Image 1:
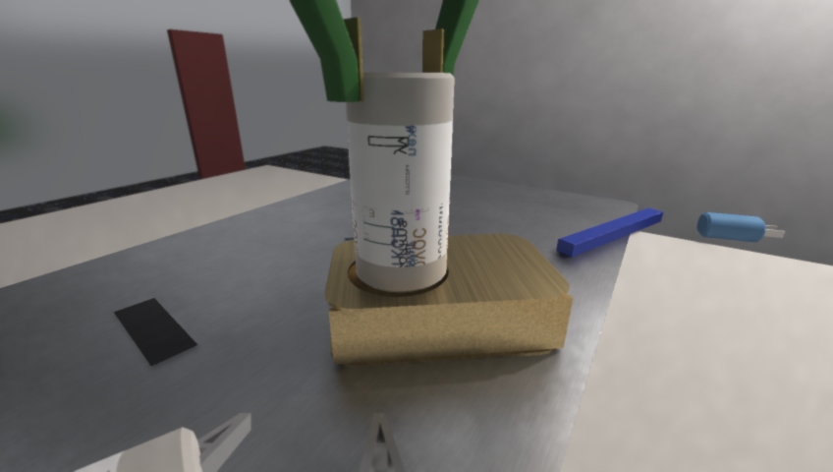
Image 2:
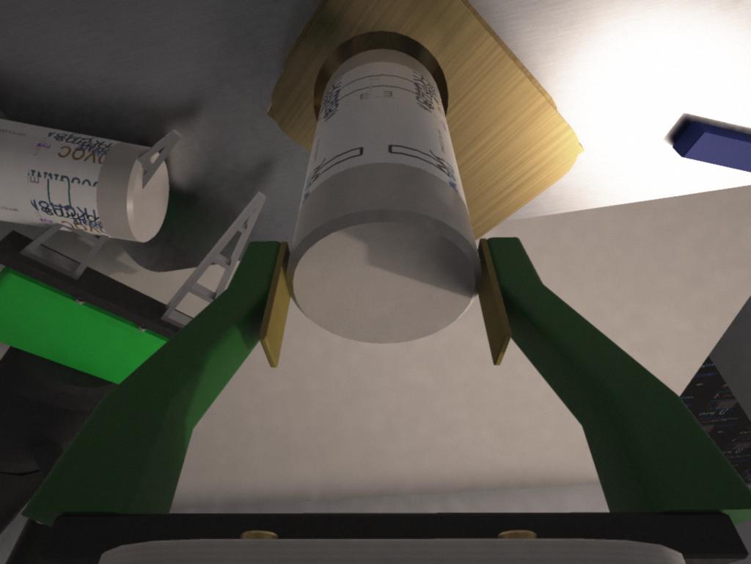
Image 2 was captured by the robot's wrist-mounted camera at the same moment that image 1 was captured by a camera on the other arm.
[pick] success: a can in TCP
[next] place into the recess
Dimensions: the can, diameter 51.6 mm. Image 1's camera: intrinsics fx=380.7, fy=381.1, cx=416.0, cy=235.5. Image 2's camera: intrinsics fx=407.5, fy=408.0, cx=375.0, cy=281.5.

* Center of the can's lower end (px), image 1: (401,270)
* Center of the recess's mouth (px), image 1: (398,269)
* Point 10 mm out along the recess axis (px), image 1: (398,254)
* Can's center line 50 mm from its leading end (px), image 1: (400,186)
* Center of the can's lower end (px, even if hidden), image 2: (381,111)
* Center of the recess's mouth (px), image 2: (380,106)
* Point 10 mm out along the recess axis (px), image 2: (380,117)
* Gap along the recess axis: 0 mm
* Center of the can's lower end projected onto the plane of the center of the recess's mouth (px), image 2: (381,111)
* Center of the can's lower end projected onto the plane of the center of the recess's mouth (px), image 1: (401,270)

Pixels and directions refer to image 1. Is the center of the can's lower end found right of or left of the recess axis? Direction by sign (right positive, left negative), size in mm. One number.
2

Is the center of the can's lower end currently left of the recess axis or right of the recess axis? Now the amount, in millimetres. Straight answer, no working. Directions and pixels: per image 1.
Right, 2 mm

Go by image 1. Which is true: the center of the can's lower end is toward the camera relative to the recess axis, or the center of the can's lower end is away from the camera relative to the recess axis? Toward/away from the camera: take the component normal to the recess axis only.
Toward

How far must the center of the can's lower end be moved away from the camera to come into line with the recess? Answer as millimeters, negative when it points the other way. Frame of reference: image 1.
1

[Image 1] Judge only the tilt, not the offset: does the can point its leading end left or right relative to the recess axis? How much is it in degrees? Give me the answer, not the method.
0 degrees
